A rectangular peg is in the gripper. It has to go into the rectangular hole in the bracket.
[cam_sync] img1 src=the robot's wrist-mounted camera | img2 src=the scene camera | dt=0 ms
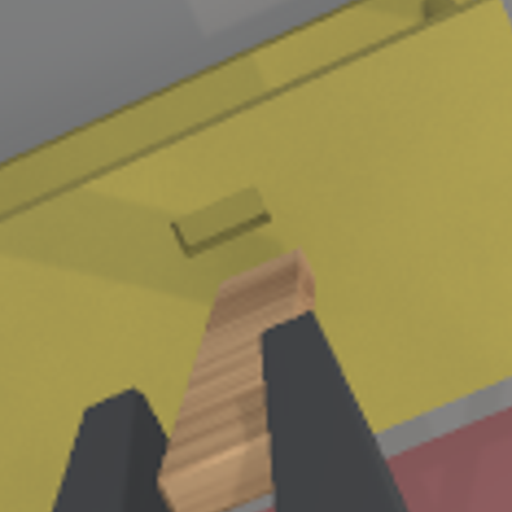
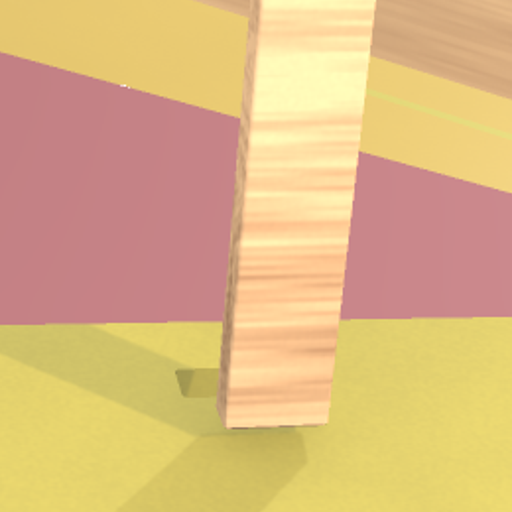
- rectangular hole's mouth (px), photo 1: (220, 221)
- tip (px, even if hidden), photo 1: (267, 280)
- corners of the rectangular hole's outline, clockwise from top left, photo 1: (168, 222), (255, 184), (272, 221), (186, 259)
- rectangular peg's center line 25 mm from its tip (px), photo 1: (259, 325)
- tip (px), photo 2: (271, 418)
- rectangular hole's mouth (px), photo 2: (231, 382)
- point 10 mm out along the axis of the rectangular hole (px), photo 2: (241, 311)
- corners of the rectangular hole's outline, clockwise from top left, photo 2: (174, 369), (278, 366), (288, 395), (182, 397)
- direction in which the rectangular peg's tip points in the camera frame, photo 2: [-0.08, 0.87, 0.49]
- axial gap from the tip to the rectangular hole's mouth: 0.19 cm
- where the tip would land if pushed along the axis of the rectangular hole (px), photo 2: (269, 432)
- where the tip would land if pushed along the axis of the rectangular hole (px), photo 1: (267, 276)

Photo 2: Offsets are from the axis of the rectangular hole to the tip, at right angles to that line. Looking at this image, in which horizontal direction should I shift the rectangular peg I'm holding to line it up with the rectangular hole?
To the left.

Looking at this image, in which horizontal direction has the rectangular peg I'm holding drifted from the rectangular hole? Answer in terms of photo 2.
To the right.

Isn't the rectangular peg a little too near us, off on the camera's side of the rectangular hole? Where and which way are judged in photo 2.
Yes

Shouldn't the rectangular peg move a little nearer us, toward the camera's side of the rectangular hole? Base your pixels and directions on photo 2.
No

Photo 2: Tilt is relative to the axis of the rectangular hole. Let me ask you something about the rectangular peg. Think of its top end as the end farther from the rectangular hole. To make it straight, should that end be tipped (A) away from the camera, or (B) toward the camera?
B

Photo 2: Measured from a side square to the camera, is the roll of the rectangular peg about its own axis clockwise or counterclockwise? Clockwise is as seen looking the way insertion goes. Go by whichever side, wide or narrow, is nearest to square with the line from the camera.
counterclockwise

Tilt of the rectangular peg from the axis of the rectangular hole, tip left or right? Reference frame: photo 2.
right

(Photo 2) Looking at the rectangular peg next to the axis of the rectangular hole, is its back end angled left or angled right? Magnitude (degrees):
3° left

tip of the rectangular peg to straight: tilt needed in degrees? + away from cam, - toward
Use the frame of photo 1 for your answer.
-6°

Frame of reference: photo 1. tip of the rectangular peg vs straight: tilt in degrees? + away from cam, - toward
+6°

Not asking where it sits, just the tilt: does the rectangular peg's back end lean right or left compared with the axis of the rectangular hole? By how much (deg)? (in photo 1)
3° left

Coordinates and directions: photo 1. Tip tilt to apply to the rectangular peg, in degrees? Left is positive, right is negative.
+3°
